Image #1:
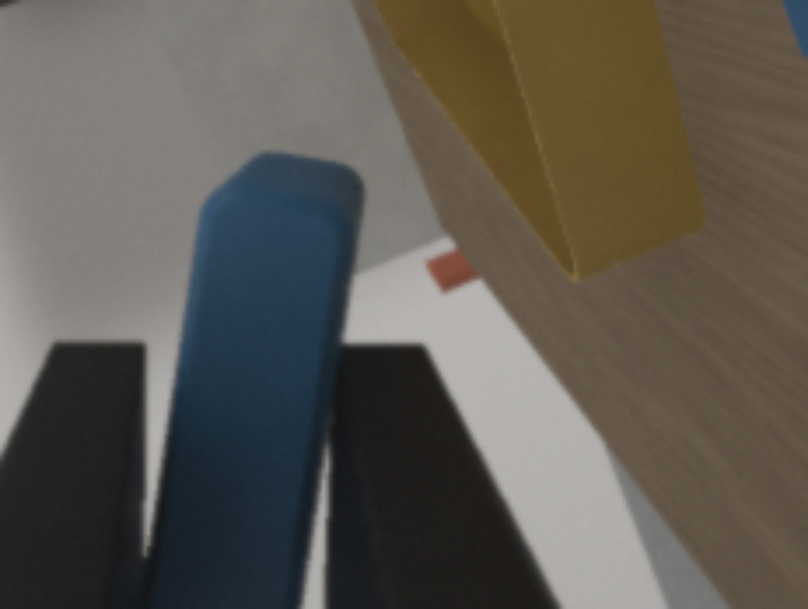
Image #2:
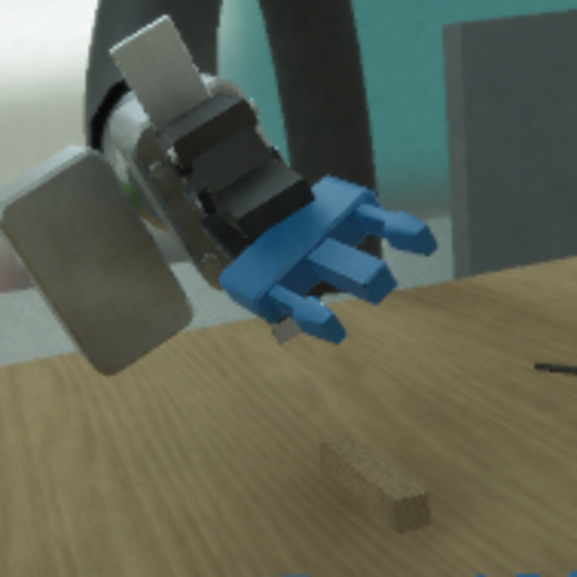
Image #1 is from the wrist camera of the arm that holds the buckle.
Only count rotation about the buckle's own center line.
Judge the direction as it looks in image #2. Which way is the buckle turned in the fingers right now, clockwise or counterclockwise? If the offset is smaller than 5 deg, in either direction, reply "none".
counterclockwise

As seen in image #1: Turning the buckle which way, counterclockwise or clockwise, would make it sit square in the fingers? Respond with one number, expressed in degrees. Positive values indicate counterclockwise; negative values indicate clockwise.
8

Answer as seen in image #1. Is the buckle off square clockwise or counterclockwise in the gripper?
clockwise

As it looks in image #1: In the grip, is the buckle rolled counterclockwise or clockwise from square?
clockwise
